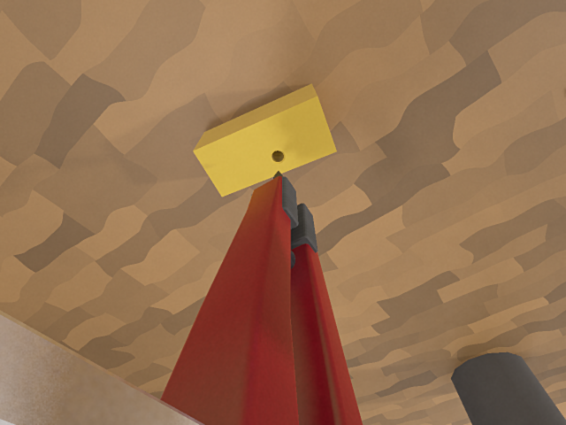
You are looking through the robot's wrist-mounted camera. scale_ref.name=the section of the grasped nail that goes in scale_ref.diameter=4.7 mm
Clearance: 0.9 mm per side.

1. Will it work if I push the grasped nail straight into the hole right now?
Yes. It's lined up and straight, so guide it straight in.
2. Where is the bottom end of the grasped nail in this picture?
x=278, y=171
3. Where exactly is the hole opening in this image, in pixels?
x=277, y=157
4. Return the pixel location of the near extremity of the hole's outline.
x=277, y=151
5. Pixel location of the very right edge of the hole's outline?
x=283, y=157
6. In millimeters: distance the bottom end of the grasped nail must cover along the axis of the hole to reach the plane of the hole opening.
15.4 mm
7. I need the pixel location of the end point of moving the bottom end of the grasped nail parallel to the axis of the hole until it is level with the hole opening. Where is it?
x=278, y=158
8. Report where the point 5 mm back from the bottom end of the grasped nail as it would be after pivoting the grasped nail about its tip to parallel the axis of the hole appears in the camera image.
x=278, y=175
